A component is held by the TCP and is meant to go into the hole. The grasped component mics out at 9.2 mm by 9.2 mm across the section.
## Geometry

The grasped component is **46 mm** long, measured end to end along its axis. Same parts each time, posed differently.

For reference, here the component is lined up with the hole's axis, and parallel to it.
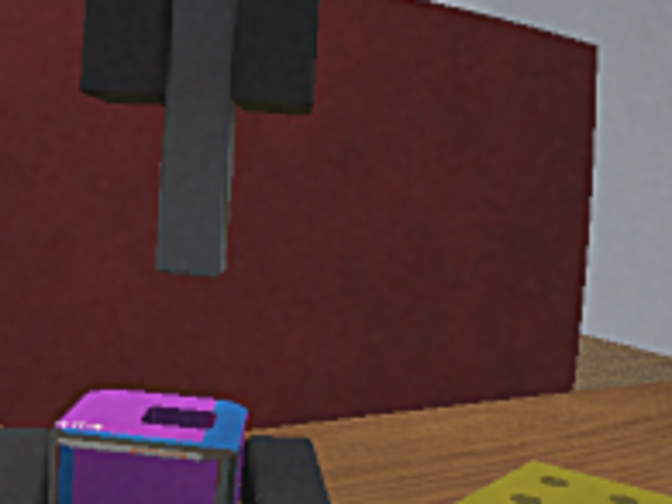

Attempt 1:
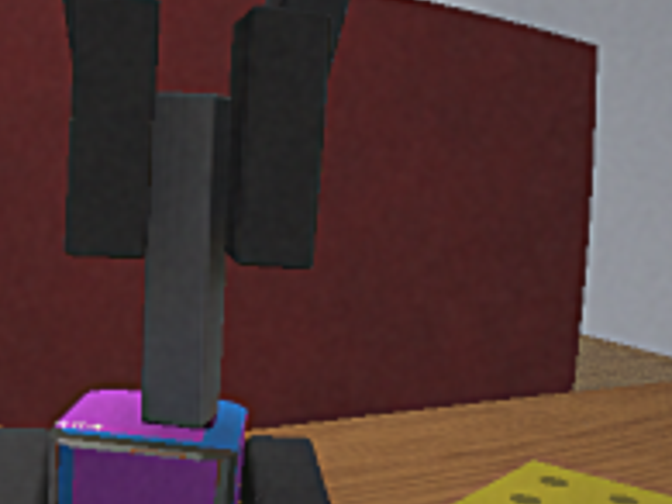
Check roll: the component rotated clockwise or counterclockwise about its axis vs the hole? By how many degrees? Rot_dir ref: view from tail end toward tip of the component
clockwise, 13°

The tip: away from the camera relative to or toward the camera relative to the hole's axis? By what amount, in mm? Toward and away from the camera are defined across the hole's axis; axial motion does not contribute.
toward, 2 mm

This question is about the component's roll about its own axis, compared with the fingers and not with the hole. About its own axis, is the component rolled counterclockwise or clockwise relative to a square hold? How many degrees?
clockwise, 24°

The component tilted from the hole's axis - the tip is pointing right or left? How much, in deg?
right, 2°
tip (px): [180, 418]
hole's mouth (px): [179, 417]
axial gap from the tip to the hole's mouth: 0 mm

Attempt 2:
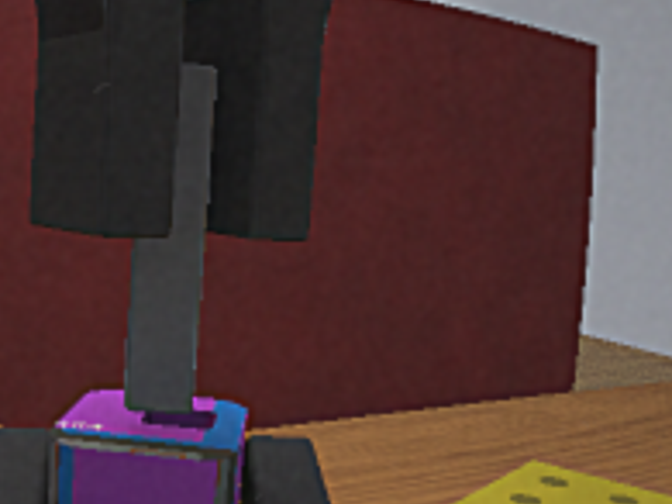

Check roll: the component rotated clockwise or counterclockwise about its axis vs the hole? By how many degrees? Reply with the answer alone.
counterclockwise, 11°

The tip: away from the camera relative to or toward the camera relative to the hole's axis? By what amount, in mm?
toward, 8 mm

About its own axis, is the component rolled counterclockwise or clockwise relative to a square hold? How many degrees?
clockwise, 31°

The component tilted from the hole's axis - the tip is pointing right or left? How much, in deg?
0°
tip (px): [156, 405]
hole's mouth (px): [179, 417]
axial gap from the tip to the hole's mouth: 4 mm

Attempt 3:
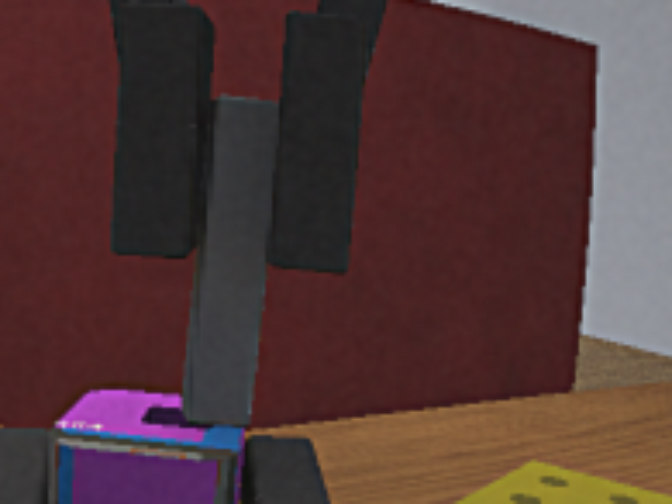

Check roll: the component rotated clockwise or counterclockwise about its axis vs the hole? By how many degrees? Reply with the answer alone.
counterclockwise, 13°

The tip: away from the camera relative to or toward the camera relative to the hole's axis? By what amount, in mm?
0 mm

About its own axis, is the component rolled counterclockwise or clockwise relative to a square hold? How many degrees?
counterclockwise, 13°

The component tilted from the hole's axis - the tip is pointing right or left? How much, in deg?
left, 1°
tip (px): [214, 418]
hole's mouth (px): [179, 417]
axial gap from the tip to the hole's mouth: 0 mm

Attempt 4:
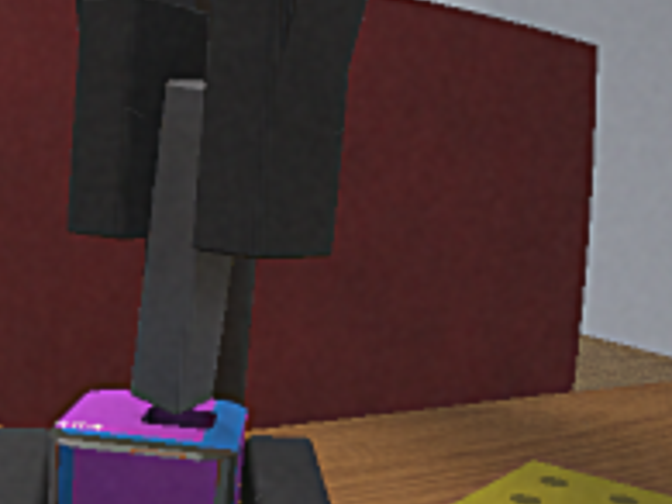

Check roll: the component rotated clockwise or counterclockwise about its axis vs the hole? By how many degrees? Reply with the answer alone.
clockwise, 29°

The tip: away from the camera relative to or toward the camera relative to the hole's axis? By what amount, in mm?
away, 2 mm

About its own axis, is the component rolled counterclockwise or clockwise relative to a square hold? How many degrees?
counterclockwise, 1°

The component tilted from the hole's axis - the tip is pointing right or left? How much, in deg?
left, 3°
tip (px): [170, 398]
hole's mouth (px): [179, 417]
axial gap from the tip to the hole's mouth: 2 mm

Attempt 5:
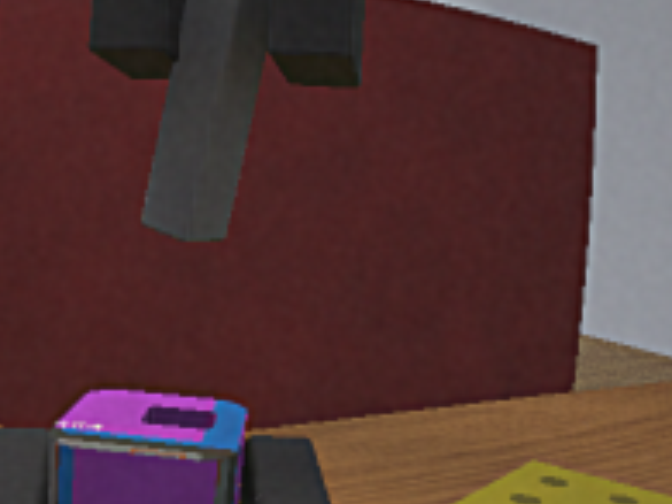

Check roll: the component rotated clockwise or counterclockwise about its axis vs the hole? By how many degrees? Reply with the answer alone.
clockwise, 34°

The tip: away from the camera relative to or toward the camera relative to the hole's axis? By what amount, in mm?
0 mm

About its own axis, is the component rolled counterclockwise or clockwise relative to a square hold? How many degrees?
clockwise, 27°

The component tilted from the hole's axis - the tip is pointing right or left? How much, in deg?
left, 8°
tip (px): [182, 233]
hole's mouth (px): [179, 417]
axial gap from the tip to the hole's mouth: 27 mm

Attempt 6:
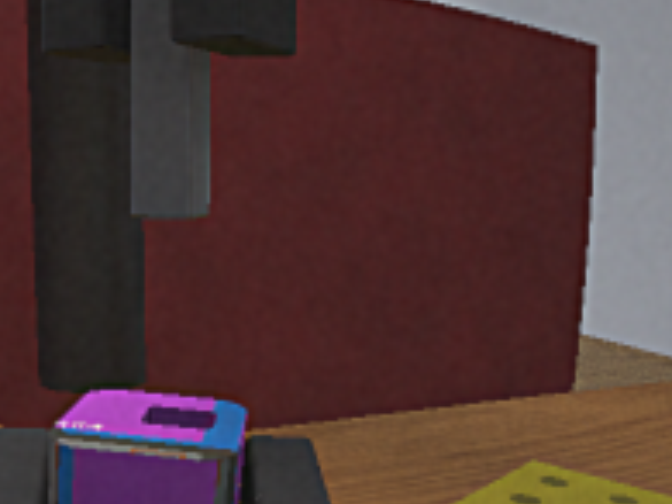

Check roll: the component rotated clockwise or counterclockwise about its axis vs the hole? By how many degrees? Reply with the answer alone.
clockwise, 13°

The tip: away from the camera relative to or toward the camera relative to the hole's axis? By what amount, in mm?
away, 3 mm

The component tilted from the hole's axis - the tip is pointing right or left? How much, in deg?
right, 4°
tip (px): [170, 217]
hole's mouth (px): [179, 417]
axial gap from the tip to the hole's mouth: 29 mm

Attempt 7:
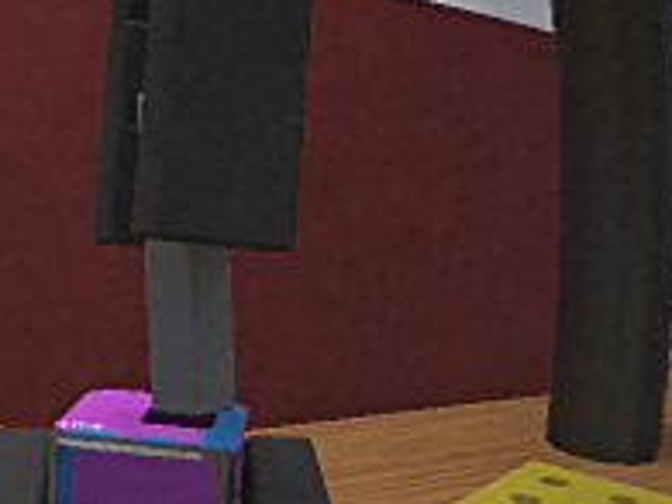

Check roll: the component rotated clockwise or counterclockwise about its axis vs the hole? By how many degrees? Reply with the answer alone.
clockwise, 33°

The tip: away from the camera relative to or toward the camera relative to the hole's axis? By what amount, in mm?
toward, 1 mm

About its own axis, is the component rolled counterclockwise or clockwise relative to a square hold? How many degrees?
counterclockwise, 31°

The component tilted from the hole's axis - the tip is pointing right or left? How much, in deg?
right, 7°
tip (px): [194, 411]
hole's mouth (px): [179, 417]
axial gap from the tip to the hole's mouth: 1 mm
